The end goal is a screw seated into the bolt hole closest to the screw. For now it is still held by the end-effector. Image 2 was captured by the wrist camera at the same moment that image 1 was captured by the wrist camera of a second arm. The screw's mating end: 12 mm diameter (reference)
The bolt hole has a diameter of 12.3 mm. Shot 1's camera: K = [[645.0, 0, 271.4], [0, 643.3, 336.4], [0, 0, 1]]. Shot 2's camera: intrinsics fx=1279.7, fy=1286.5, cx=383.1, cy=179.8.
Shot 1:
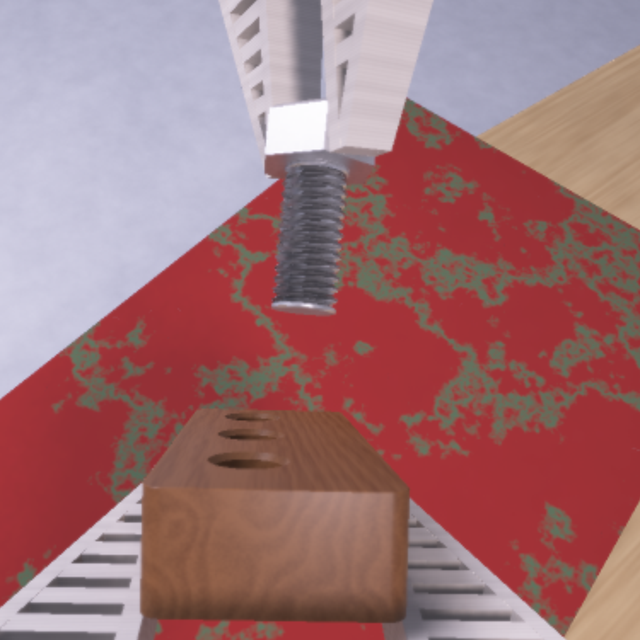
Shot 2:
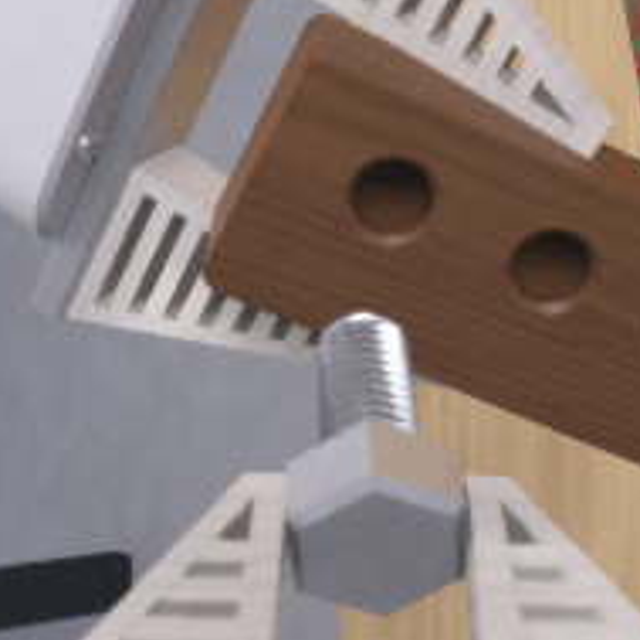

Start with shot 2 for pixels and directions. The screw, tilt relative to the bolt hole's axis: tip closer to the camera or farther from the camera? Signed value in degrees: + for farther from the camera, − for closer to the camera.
-5.8
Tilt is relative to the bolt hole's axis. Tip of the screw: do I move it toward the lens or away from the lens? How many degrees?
Away from the lens, 5.8°
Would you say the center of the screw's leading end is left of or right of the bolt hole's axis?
Left
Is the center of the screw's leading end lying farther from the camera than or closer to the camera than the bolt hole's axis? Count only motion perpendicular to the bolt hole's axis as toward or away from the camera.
Farther
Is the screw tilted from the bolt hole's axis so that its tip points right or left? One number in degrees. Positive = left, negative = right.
1.7
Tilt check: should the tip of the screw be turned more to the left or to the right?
right
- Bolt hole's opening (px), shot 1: (248, 459)
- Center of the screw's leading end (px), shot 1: (303, 311)
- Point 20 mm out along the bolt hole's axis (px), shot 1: (251, 348)
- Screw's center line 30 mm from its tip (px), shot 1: (319, 145)
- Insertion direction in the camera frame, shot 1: [-0.02, 1.00, 0.02]
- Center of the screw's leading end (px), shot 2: (362, 348)
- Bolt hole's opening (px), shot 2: (392, 201)
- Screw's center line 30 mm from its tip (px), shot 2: (376, 522)
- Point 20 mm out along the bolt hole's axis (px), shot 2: (397, 269)
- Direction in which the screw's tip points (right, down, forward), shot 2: [-0.06, -0.51, 0.86]
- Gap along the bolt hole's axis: 26.7 mm
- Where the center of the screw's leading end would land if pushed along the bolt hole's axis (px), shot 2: (360, 249)
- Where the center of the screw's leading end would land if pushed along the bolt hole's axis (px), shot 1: (299, 461)
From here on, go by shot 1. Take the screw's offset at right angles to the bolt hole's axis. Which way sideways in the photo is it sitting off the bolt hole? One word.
right
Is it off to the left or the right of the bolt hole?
right
